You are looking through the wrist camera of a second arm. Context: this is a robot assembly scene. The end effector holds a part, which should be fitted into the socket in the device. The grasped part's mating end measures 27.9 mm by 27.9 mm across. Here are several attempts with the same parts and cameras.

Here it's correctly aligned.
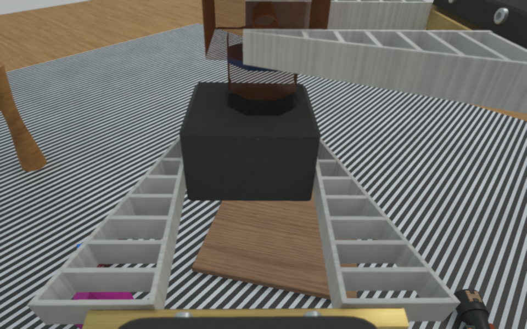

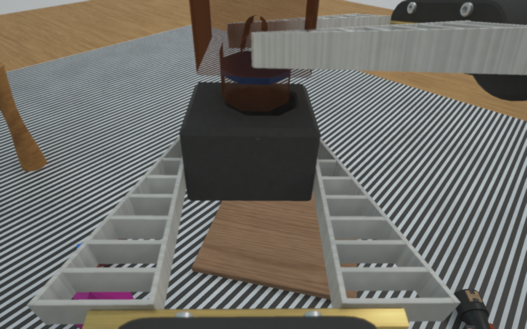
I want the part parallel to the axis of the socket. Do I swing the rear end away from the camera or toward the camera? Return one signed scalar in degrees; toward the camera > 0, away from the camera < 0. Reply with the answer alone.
-2

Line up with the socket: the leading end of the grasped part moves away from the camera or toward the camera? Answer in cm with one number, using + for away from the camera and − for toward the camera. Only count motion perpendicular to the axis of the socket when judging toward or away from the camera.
-0.06

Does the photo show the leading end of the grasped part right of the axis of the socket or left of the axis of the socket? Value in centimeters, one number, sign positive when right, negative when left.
-0.25
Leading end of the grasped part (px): (255, 96)
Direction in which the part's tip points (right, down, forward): [-0.02, 0.79, 0.61]
